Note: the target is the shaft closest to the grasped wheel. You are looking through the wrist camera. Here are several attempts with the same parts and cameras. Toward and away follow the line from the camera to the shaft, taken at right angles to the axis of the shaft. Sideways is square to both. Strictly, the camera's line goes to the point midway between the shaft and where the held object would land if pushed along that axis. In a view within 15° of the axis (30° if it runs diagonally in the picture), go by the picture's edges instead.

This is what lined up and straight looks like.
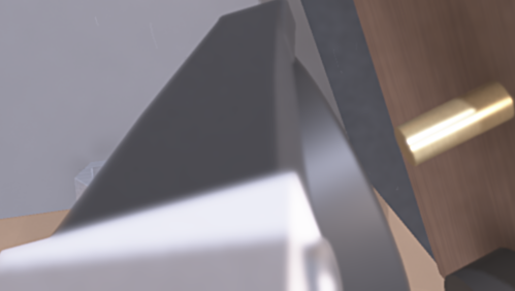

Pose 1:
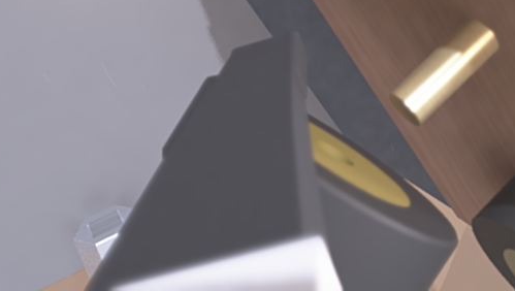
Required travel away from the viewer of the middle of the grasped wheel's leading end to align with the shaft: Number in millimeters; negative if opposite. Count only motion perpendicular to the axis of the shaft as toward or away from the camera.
-0.8

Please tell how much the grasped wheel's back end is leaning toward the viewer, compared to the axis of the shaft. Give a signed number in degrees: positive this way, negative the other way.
-19
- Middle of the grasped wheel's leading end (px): (333, 152)
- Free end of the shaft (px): (404, 109)
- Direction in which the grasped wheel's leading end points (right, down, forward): [0.53, -0.84, -0.05]
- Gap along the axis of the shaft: 15.8 mm

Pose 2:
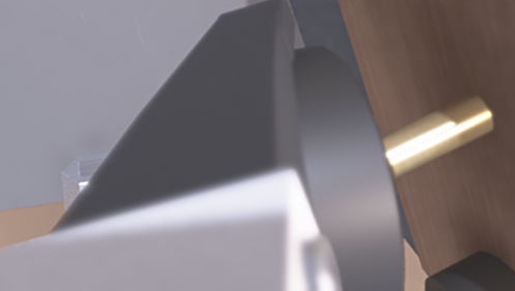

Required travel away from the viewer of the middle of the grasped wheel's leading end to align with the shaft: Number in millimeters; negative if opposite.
1.5

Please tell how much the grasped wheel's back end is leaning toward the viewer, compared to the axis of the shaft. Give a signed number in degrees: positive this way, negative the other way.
9
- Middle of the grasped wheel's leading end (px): (343, 187)
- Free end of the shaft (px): (384, 159)
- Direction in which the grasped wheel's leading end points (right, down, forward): [0.95, -0.15, 0.28]
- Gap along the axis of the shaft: 10.3 mm

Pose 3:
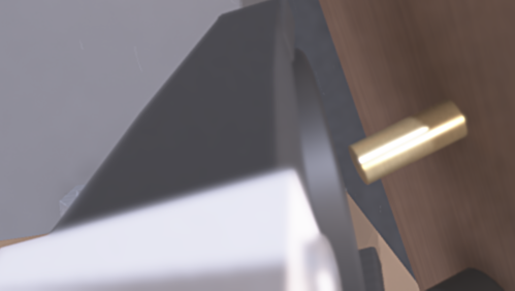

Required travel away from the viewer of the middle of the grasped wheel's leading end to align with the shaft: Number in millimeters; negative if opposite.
2.5

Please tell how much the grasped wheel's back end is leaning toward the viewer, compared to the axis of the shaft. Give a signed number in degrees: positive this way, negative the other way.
-3
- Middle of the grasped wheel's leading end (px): (331, 188)
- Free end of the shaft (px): (358, 165)
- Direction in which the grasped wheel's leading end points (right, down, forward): [0.97, -0.21, 0.09]
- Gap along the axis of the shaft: 7.3 mm

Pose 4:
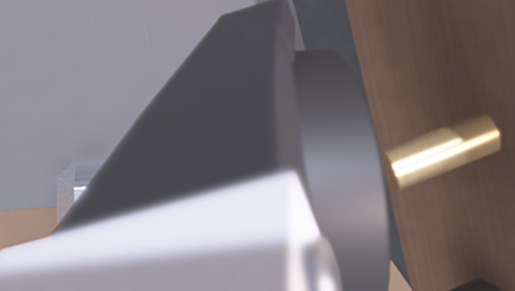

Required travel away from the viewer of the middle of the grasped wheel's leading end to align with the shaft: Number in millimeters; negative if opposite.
0.3

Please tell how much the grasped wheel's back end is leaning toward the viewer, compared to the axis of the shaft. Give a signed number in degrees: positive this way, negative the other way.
7
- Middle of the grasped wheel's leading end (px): (339, 192)
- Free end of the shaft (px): (389, 171)
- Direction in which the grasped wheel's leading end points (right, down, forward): [0.97, -0.06, 0.25]
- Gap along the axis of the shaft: 11.1 mm

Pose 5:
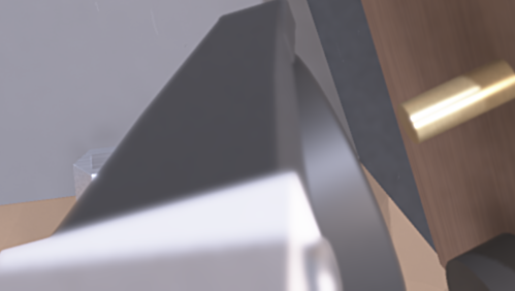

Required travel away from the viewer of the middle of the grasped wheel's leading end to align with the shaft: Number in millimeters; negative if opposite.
-3.4
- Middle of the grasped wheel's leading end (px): (339, 179)
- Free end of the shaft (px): (407, 124)
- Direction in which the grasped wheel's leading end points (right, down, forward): [0.91, -0.37, 0.18]
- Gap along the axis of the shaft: 16.4 mm

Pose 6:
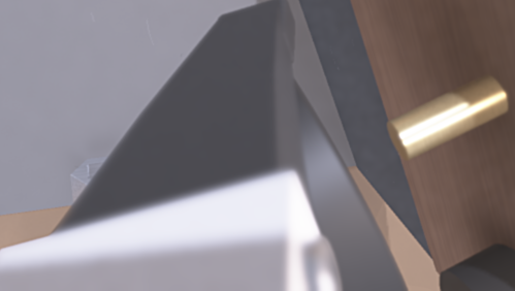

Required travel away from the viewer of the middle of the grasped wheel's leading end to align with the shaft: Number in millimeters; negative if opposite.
-0.7

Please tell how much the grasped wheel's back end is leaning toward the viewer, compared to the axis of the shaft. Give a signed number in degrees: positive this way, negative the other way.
-4
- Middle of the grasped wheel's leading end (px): (337, 176)
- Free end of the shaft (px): (397, 141)
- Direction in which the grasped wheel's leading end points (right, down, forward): [0.88, -0.46, 0.12]
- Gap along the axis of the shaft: 13.7 mm

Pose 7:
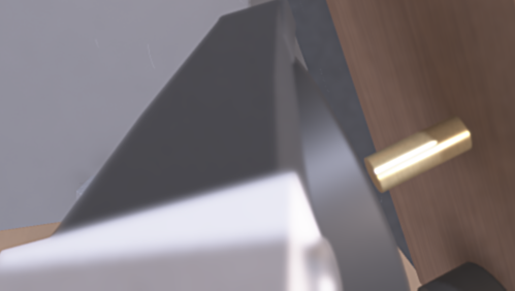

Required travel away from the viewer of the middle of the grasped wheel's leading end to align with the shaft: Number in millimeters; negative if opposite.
18.6

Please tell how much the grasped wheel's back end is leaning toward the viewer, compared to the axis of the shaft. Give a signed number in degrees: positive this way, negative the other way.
0
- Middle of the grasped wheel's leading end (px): (340, 178)
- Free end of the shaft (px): (373, 175)
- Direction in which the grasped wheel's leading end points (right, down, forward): [0.90, -0.40, 0.18]
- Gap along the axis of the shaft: 9.7 mm
